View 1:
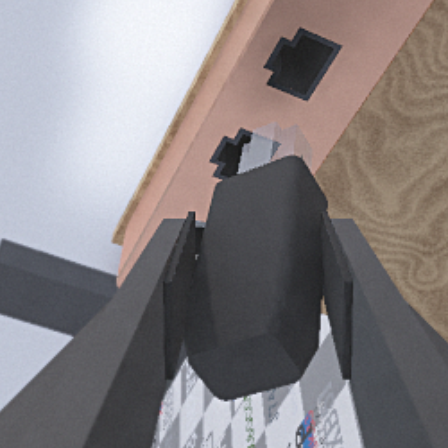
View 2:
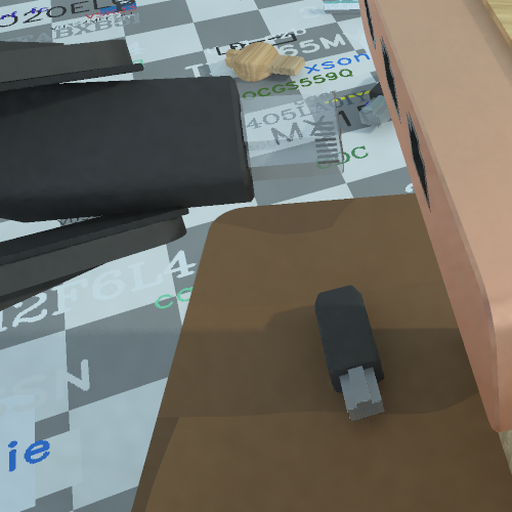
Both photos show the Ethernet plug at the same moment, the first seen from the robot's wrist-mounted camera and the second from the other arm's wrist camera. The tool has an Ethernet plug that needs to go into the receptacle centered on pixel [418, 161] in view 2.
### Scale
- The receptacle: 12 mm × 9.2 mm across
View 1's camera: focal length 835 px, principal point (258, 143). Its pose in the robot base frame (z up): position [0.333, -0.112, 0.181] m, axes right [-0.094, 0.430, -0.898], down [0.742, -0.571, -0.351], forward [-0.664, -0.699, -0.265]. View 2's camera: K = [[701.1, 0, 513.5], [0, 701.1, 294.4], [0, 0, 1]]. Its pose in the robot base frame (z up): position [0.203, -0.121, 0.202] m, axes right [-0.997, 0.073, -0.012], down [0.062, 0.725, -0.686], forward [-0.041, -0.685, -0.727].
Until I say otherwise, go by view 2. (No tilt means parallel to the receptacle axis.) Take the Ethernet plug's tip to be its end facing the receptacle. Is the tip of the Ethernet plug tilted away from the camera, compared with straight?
Yes
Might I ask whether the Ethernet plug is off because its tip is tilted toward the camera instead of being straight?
No
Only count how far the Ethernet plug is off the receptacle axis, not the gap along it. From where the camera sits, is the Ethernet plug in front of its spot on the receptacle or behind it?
behind
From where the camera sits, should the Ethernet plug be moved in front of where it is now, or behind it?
in front
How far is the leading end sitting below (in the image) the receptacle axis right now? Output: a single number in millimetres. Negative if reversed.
-6.5
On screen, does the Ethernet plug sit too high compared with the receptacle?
Yes
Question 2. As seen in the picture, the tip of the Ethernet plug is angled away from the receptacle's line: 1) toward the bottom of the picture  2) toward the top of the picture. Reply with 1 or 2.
1
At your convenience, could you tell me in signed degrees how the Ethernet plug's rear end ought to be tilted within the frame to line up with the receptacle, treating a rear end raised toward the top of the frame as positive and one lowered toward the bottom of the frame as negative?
-6°
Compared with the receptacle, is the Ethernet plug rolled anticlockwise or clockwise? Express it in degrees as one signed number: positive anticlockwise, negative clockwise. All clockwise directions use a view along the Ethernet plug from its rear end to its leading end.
-35
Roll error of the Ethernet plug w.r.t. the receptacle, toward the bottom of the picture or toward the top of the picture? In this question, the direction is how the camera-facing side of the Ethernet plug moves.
down
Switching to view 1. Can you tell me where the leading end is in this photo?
(278, 146)
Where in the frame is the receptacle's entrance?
(303, 65)
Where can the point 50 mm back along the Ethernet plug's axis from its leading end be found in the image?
(248, 343)
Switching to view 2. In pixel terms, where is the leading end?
(339, 133)
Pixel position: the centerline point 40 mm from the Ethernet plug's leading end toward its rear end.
(71, 152)
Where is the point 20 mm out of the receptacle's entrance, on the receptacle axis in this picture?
(289, 185)
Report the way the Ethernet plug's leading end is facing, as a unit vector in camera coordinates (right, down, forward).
[0.95, -0.13, 0.27]
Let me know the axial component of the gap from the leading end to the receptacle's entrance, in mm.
11.0 mm
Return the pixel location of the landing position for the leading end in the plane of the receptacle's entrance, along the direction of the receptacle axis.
(404, 122)
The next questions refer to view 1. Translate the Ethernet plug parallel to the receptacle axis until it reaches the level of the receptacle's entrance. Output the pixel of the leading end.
(277, 113)
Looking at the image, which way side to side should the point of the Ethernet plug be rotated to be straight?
Left
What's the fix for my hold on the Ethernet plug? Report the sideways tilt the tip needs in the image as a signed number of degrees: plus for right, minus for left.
-6°
